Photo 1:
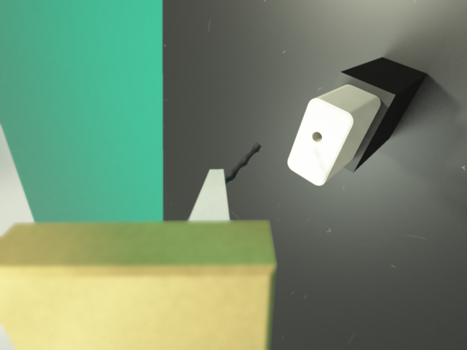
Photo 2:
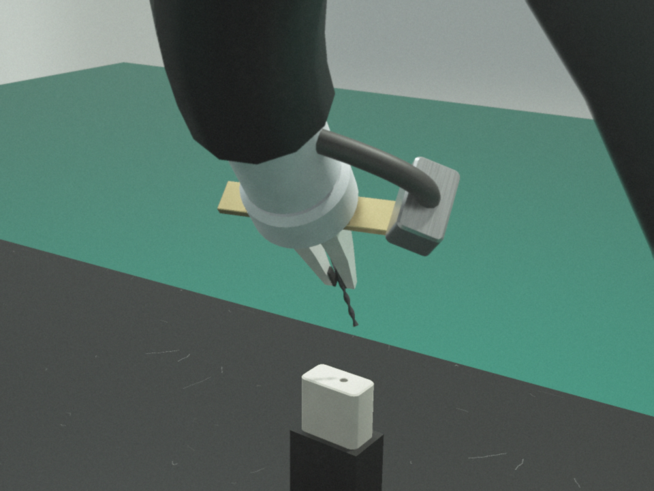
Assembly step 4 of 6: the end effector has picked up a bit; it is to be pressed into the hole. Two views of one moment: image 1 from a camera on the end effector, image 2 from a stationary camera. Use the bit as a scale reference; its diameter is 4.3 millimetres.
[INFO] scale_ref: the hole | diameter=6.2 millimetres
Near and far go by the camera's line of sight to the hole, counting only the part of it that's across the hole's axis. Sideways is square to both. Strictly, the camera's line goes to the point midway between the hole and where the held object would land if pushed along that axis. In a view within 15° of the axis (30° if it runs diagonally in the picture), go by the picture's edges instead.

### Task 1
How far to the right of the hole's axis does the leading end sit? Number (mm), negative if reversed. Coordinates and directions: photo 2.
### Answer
7.9
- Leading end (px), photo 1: (259, 145)
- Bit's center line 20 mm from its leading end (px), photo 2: (347, 300)
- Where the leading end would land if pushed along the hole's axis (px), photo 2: (354, 373)
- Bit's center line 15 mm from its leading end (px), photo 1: (241, 164)
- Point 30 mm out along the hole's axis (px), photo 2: (344, 341)
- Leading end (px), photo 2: (355, 325)
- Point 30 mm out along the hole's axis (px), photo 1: (288, 154)
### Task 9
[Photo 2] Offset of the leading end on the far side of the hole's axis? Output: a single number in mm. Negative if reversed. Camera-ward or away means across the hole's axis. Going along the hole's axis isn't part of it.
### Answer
10.8
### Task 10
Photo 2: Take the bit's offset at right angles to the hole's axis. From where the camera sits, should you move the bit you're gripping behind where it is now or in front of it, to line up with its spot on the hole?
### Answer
In front
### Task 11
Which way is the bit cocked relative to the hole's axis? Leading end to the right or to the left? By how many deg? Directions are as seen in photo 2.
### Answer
19.0° right
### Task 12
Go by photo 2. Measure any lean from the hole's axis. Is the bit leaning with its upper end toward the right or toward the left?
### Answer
Its upper end is leaning toward the left.
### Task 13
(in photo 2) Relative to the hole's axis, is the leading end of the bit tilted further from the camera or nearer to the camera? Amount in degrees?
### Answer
6.9° nearer
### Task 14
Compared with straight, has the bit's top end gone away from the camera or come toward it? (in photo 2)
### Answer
Away
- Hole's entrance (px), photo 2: (343, 379)
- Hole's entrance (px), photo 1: (316, 137)
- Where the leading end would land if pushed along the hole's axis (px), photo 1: (297, 125)
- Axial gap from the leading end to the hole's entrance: 37.5 mm
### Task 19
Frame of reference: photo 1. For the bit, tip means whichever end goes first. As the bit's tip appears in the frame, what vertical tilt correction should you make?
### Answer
Tip tilted down
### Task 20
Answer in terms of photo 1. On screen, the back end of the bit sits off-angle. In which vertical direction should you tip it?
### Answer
Up
